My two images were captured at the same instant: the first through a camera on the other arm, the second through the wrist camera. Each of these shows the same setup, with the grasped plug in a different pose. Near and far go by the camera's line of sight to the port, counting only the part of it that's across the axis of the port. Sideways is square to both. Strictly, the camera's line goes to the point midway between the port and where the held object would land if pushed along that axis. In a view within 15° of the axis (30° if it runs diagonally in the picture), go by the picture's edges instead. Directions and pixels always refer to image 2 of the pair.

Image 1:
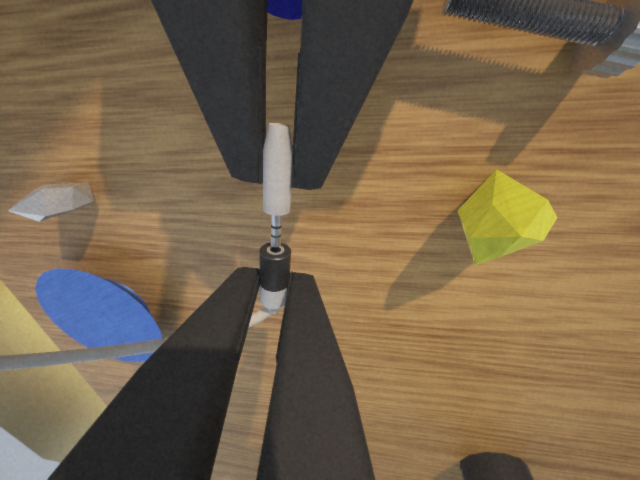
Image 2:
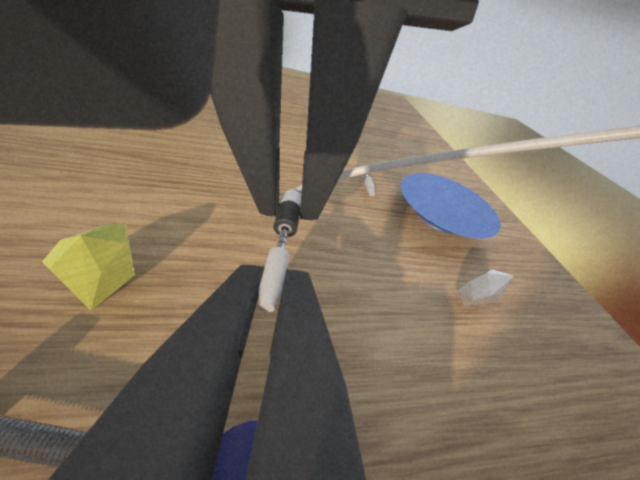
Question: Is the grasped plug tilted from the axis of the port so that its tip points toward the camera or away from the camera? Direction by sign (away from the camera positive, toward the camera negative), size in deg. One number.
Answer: 0
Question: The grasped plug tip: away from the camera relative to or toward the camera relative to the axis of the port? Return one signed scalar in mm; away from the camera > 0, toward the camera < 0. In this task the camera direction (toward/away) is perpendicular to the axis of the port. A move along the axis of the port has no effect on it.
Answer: 0
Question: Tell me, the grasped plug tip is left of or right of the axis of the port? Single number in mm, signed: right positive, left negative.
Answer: 0
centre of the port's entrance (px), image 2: (285, 229)
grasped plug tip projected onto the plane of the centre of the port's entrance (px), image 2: (285, 229)
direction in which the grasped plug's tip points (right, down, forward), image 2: [0.06, -0.70, 0.71]

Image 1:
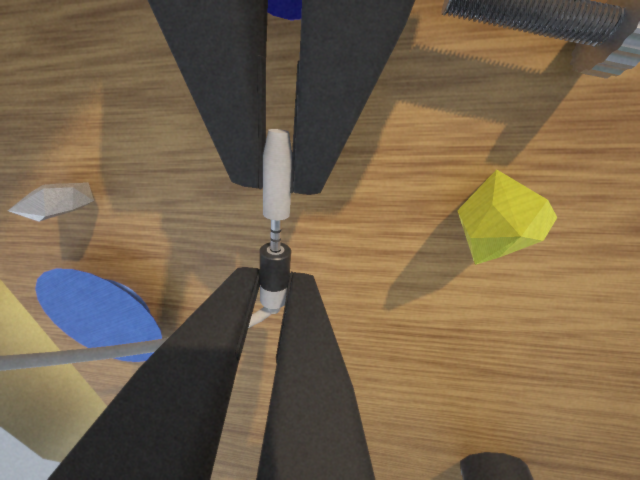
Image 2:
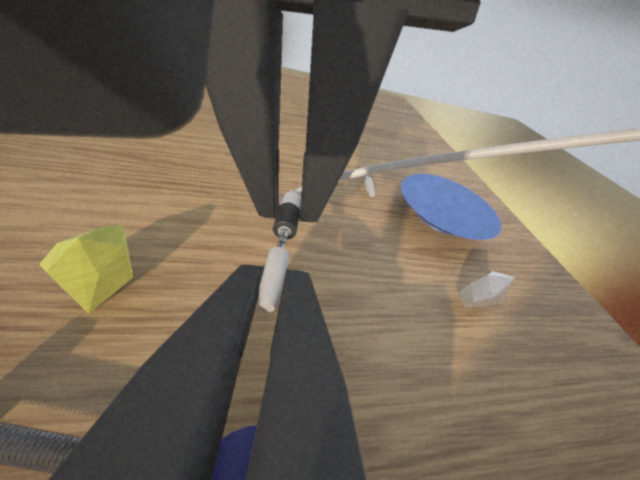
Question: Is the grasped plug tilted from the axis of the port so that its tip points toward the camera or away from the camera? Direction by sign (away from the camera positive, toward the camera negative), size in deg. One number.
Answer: 0
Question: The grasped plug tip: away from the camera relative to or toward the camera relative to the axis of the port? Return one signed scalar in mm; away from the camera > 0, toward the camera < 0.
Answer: 0
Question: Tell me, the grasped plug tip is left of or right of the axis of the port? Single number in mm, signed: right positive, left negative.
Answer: 0
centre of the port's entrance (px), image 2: (284, 231)
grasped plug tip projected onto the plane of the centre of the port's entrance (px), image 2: (284, 231)
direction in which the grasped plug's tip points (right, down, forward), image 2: [0.06, -0.70, 0.71]

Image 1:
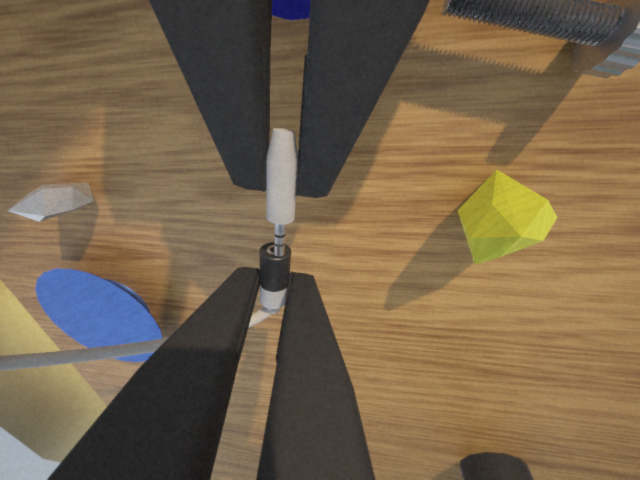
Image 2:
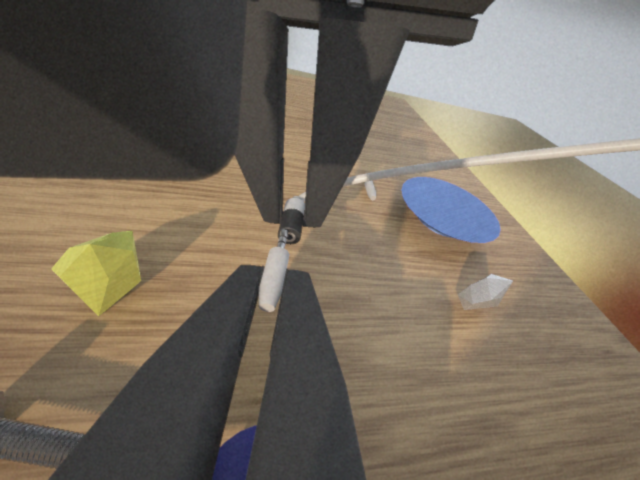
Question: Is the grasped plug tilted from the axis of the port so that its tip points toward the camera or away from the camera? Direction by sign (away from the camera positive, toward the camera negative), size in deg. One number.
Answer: 0
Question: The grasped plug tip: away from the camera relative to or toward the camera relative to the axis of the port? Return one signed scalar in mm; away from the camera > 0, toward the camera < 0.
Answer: -4
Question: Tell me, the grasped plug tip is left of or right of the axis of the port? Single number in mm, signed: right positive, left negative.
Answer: -3
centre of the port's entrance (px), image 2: (288, 237)
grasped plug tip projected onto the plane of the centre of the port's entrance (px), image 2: (284, 229)
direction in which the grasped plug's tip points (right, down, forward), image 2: [0.06, -0.70, 0.71]

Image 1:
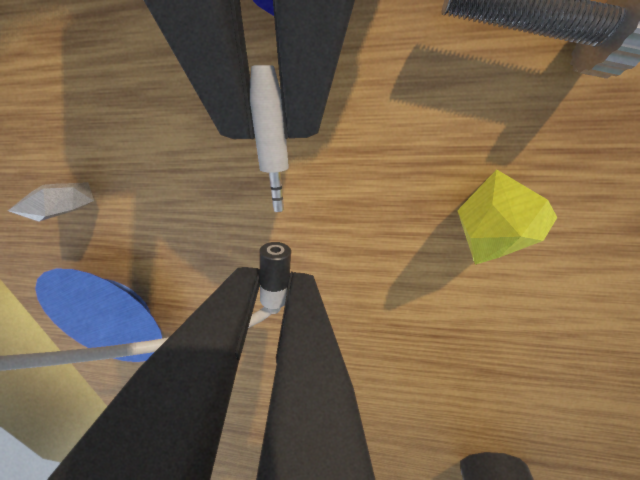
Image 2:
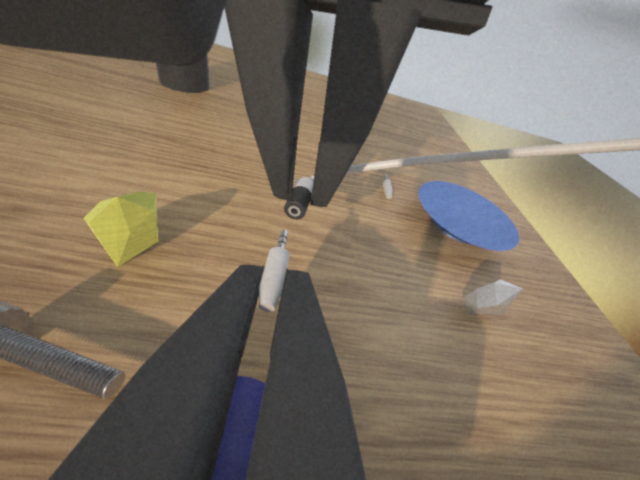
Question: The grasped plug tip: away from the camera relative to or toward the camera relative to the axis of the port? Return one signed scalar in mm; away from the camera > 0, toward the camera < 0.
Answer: 1
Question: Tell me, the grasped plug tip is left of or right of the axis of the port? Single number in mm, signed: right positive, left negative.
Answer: 0
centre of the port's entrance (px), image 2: (294, 211)
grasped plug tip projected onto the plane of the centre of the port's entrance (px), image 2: (293, 212)
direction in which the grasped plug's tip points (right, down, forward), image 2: [0.06, -0.70, 0.71]

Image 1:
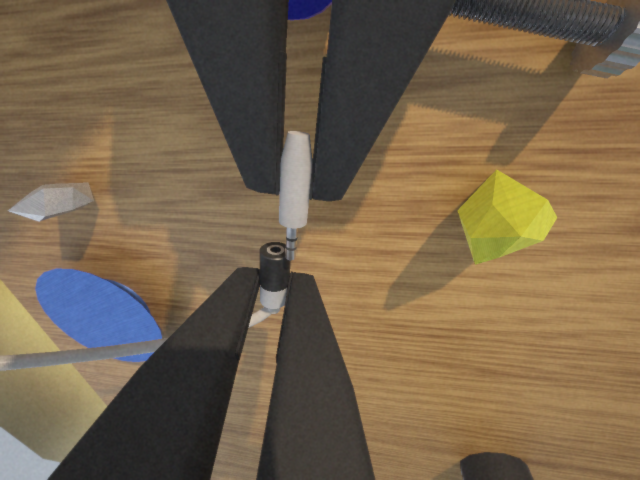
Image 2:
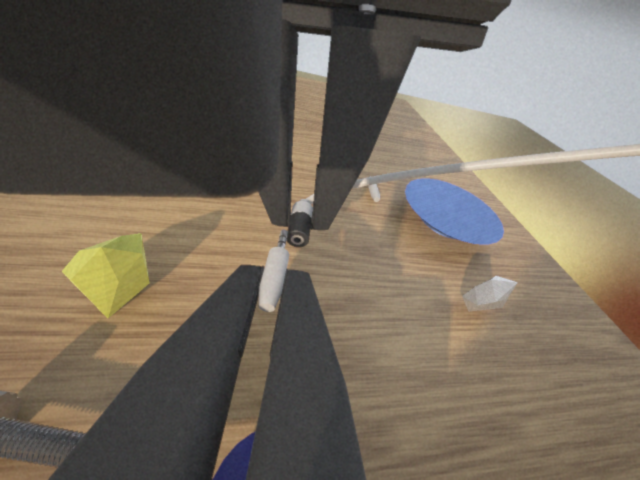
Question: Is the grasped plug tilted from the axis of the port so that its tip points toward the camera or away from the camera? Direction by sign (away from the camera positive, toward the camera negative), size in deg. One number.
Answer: 0
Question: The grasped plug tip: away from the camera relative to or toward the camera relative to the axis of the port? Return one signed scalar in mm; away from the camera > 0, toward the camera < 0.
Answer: -5
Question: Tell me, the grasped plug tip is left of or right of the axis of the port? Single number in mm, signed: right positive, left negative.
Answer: -7
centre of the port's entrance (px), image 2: (297, 239)
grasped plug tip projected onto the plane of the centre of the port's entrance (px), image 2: (284, 229)
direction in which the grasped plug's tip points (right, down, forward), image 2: [0.06, -0.70, 0.71]

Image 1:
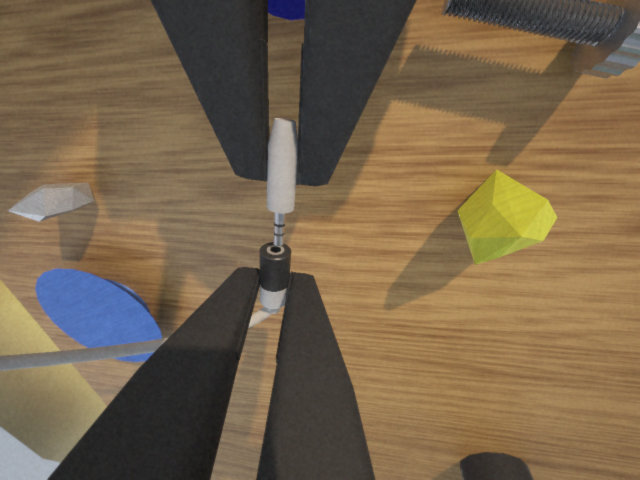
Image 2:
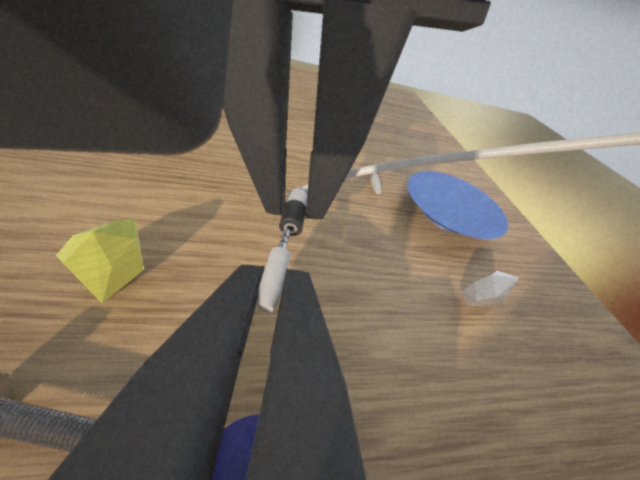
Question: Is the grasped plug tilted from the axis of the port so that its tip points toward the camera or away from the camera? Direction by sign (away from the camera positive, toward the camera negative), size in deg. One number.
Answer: -1
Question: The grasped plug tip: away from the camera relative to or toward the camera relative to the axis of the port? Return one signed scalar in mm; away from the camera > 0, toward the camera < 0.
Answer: -1
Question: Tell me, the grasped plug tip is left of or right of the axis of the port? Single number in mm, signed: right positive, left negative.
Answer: -1
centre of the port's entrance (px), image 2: (290, 228)
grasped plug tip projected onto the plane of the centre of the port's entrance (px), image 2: (288, 226)
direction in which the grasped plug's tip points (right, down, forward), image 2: [0.10, -0.71, 0.69]
